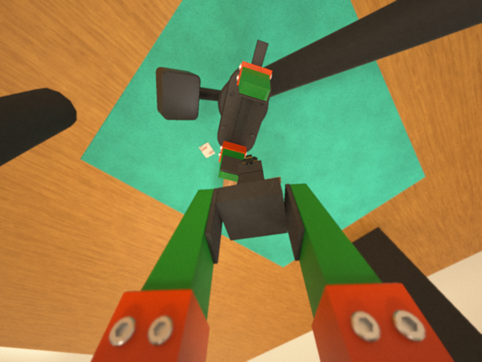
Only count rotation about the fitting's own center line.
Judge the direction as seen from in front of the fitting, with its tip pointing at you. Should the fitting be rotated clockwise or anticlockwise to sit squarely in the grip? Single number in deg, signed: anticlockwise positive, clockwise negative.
7.8
